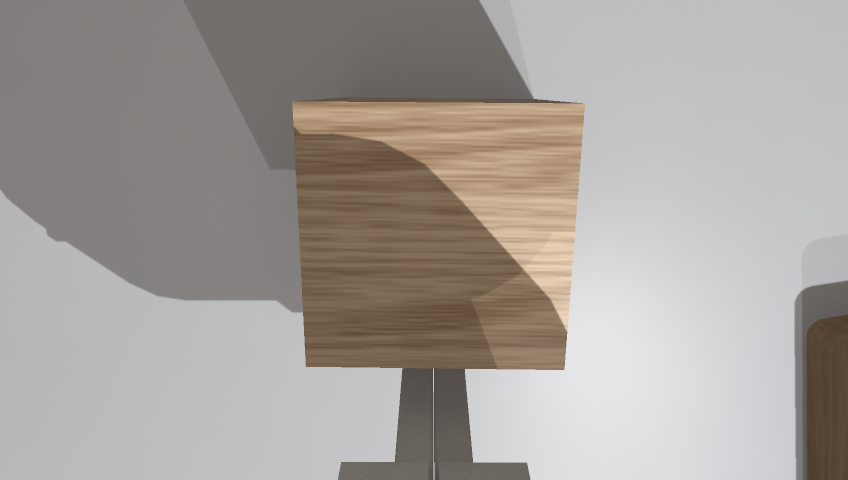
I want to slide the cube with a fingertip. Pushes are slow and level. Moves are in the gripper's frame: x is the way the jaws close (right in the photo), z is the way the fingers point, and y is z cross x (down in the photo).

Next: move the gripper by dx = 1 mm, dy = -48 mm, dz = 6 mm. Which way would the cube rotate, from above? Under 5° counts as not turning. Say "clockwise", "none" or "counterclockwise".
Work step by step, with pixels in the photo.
The push goes from (433, 361) to (435, 208).
In the photo, it goes mostly up.
The center of mass is at (435, 214). Projected to the push's height, it's at (435, 202).
The push's line passes through the center of mass.
Pushing up, through the center of mass, slides it with almost no turn.
Answer: none

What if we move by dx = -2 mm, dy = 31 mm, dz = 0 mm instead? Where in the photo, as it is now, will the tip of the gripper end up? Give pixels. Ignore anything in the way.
(427, 439)

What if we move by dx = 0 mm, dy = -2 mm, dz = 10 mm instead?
(433, 339)

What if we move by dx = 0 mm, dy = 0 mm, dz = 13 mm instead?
(433, 339)
